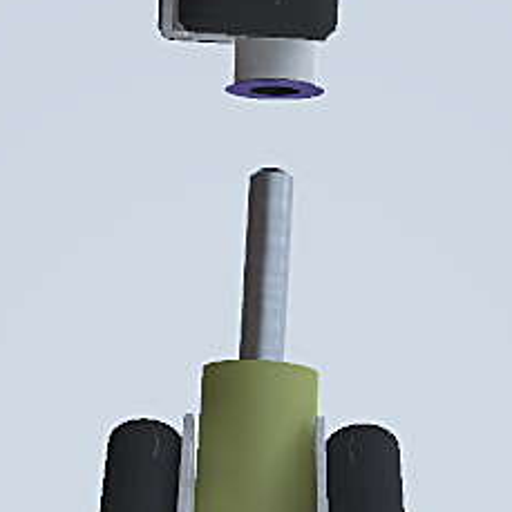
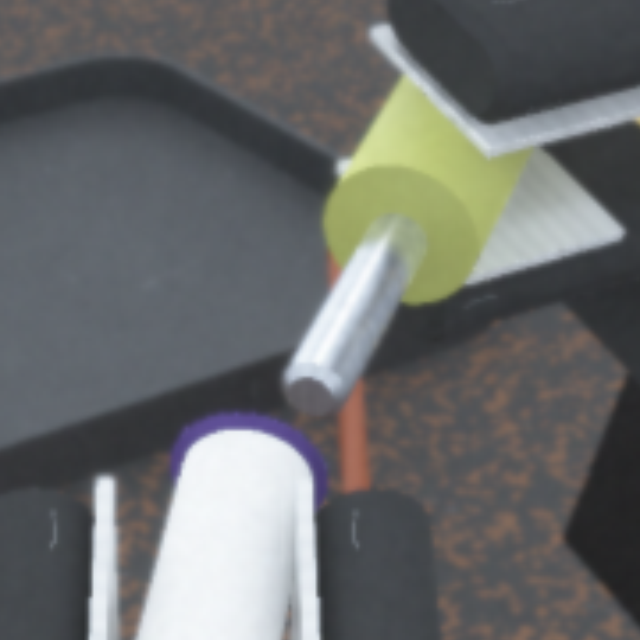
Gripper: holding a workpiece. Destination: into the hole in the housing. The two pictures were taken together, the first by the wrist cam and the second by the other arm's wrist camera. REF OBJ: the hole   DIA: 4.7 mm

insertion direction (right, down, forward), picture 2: [-0.17, 0.70, -0.70]
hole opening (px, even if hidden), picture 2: x=248, y=474
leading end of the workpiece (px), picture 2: x=311, y=396
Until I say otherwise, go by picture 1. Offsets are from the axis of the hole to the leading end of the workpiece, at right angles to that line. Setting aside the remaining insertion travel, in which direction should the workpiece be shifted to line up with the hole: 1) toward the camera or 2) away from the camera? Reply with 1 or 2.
2
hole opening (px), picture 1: x=274, y=90
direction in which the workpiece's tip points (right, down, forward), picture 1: [0.06, -0.99, 0.11]
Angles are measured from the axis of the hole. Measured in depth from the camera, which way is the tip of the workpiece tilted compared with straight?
Away from the camera
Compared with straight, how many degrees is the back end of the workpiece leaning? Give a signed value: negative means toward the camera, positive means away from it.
-10.9°
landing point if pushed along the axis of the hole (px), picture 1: x=274, y=85
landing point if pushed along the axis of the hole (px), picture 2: x=291, y=485
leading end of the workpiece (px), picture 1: x=272, y=172
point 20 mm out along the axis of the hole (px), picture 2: x=300, y=256
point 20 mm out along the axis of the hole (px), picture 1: x=269, y=312
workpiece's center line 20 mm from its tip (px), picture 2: x=409, y=219
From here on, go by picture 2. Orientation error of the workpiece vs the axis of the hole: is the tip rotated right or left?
left
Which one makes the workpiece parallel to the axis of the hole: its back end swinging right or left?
left
